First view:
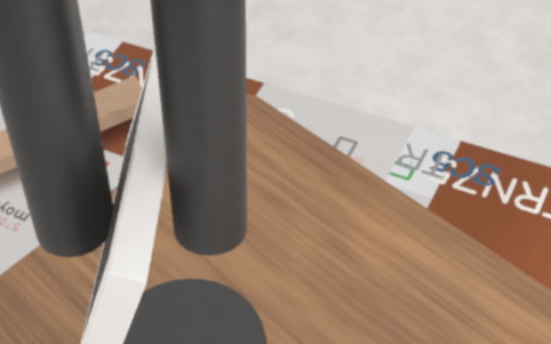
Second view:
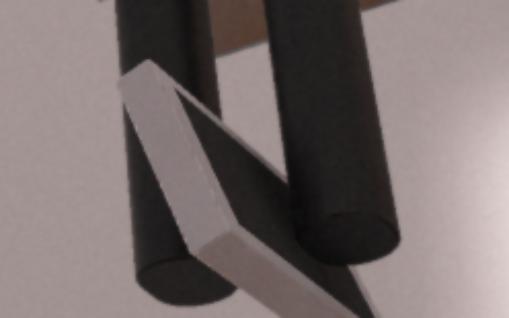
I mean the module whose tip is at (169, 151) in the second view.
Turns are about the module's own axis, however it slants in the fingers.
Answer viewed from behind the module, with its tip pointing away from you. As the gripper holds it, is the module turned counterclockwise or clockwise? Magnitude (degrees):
Clockwise, 18°

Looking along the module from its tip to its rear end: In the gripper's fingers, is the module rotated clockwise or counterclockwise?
Counterclockwise

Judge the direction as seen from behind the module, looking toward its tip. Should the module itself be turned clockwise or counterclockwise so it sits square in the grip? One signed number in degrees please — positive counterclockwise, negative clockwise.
+18

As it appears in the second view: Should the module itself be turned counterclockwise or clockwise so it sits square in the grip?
Clockwise
